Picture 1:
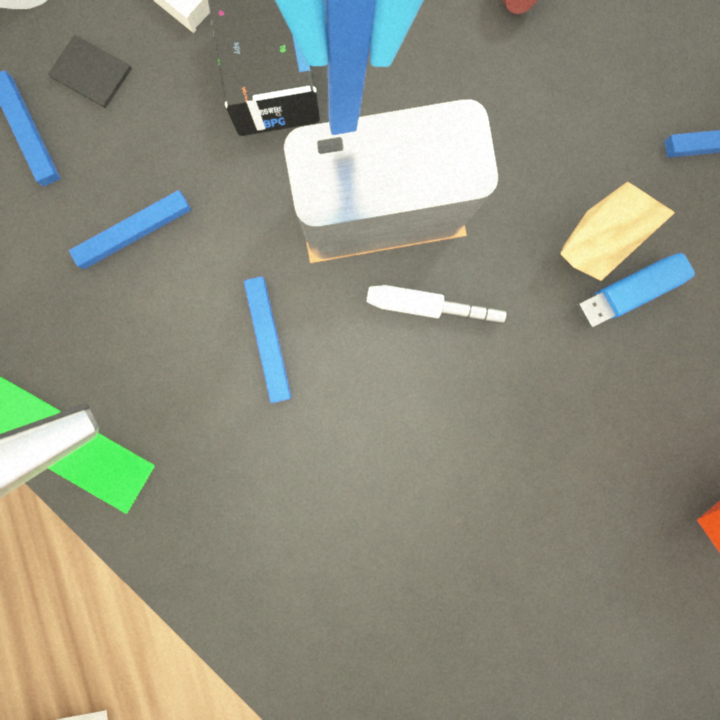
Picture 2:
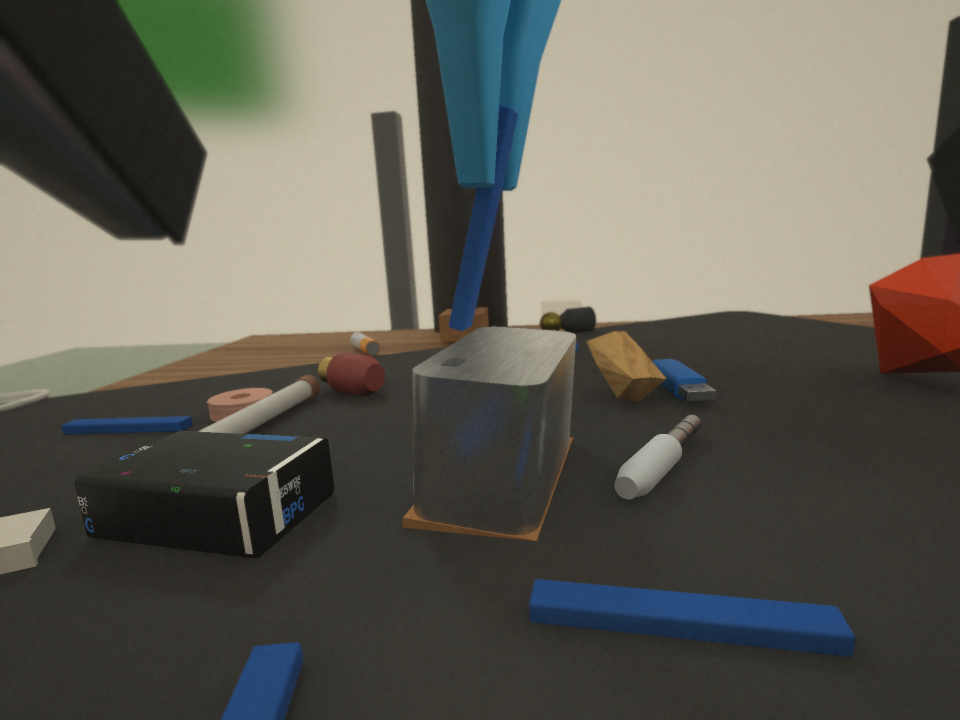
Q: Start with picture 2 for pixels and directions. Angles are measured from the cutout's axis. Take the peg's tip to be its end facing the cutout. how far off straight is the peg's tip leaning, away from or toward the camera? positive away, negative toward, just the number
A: +3°

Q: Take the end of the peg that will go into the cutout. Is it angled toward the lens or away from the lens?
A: Away from the lens

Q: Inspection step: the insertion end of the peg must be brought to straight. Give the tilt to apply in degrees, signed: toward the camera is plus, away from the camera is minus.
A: 3°

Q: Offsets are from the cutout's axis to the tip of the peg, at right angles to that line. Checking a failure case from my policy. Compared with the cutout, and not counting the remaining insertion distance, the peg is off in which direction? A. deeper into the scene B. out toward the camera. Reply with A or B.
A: A

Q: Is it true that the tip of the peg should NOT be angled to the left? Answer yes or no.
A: yes

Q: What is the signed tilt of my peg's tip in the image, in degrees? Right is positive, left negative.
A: -11°

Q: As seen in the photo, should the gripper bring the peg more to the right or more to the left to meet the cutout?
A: It should bring it more to the left.

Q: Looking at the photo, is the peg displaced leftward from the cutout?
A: No

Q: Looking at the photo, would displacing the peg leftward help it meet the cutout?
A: Yes
